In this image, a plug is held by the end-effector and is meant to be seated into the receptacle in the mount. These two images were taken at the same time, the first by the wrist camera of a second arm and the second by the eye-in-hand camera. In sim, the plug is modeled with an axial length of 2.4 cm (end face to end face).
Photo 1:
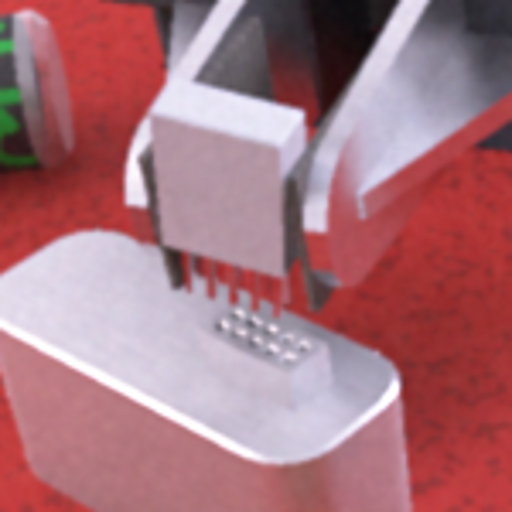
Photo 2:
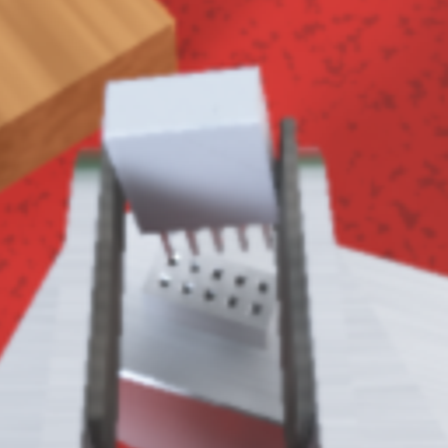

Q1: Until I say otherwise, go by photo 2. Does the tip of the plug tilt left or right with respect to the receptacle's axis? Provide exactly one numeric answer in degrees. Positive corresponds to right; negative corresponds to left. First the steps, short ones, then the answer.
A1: Tip at (220, 239)
20 mm back along its center line: (188, 126)
If it were straight, that would be at (218, 136)
The difference has a component of 29.7 px left
At about 11.21 px/mm, that's 29.7 / 11.21 = 2.6 mm
Its tail end leans asin(2.6 / 20) = 7° that way, so its tip points right
=> +7

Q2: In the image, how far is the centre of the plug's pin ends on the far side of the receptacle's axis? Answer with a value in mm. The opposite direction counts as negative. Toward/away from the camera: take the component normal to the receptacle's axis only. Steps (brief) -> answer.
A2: Photo 2: tip at (220, 239), receptacle at (212, 284)
Photo 1: tip at (238, 295), receptacle at (261, 336)
Let g be the gap along the axis, d the offset away from photo 2's camera, and s the offset to the right in photo 2
s ≈ 0.9 mm
In photo 2 it looks 4.5 mm out along the axis: 0.42 g + 0.91 d - 0.01 s = 4.5
In photo 1 it looks 4.7 mm out along the axis: 0.81 g - 0.52 d + 0.29 s = 4.7
Solving: g = 6.7 mm, d = 1.9 mm
=> +1.9

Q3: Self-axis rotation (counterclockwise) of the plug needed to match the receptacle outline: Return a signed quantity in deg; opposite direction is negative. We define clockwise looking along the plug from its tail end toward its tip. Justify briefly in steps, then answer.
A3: Across its tip, its midline runs from (168, 244) to (273, 235)
Matched to the receptacle, that would run from (171, 229) to (271, 250)
So it's rolled about 19° counterclockwise
=> -19

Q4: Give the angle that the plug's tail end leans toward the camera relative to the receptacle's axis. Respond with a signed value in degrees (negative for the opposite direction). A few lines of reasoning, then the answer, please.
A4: If it were straight, the plug would be seen about 27° from end-on
It's seen about 32° from end-on
Its tail end leans 32 - 27 = 5° away from the camera, so its tip points toward the camera
=> -5

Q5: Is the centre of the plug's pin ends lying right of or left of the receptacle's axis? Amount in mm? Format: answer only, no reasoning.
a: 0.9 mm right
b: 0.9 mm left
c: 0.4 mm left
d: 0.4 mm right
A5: a

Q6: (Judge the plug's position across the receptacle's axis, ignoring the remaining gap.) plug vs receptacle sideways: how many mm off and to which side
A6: 0.9 mm, right

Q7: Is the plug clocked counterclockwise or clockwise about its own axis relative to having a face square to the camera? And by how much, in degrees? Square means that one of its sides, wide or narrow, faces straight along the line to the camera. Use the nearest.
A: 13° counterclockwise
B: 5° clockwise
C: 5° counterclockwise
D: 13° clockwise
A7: D

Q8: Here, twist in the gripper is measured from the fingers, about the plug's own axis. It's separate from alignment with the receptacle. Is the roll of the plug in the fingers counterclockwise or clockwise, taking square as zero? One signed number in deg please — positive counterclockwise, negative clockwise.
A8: 0
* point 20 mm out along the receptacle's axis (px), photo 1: (235, 180)
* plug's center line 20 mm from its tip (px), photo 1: (228, 143)
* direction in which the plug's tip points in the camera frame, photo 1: [-0.06, 0.64, 0.77]
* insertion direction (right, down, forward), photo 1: [0.05, 0.72, 0.70]
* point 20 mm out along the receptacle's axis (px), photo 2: (209, 192)
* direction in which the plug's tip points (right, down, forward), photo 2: [0.14, 0.63, 0.76]
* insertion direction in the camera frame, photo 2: [0.00, 0.59, 0.81]
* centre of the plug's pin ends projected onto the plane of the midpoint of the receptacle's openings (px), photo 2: (221, 268)
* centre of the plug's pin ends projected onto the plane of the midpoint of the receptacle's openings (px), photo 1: (247, 344)

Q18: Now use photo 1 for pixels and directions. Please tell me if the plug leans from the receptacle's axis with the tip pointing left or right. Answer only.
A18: left

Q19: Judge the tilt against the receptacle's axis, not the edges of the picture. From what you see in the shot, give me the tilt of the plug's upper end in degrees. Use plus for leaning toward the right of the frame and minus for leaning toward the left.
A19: 5°

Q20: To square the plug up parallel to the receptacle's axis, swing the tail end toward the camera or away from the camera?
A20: away

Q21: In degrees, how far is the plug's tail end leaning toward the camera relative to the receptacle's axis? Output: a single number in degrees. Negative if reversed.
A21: +7
